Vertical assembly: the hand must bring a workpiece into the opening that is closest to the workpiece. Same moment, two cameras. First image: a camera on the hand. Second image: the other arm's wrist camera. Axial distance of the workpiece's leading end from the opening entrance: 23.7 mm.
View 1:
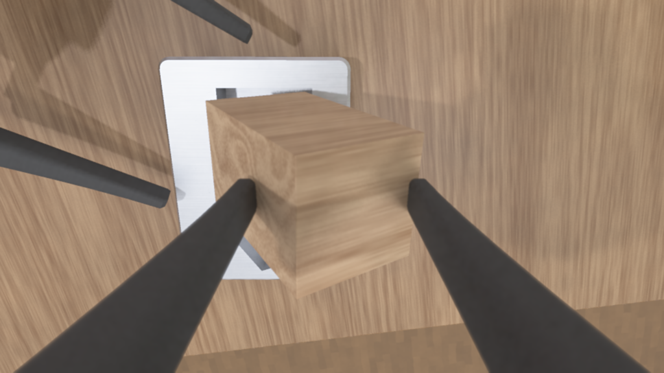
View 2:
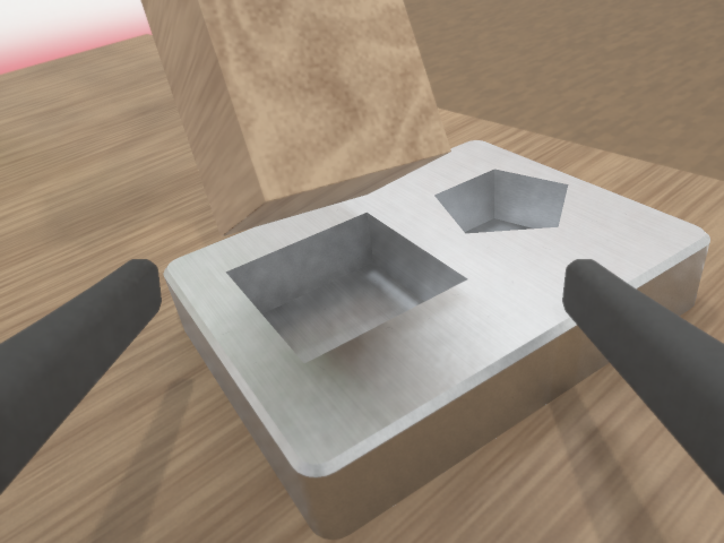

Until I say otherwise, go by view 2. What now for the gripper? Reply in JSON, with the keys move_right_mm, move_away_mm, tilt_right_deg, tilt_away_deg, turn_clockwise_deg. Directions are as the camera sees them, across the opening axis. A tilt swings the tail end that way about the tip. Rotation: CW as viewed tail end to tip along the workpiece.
{"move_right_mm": 0.0, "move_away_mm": -1.1, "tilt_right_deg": 9, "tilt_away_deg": -33, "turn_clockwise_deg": 0}
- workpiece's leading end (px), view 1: [260, 146]
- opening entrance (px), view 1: [266, 135]
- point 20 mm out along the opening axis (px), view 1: [259, 143]
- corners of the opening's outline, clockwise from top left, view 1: [215, 87], [312, 87], [313, 179], [223, 179]
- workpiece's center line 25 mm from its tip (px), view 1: [284, 162]
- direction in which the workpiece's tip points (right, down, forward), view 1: [-0.55, -0.35, 0.76]
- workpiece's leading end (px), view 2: [327, 197]
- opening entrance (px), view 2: [340, 275]
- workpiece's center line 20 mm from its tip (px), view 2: [302, 122]
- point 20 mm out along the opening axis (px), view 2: [329, 212]
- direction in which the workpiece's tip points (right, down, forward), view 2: [0.31, 0.95, 0.04]
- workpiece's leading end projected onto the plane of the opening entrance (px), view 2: [340, 273]
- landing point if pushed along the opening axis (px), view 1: [268, 136]
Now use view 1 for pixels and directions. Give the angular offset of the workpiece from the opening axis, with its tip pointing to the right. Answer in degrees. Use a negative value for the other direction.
-33
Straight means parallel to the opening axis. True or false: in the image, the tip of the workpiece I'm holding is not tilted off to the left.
False
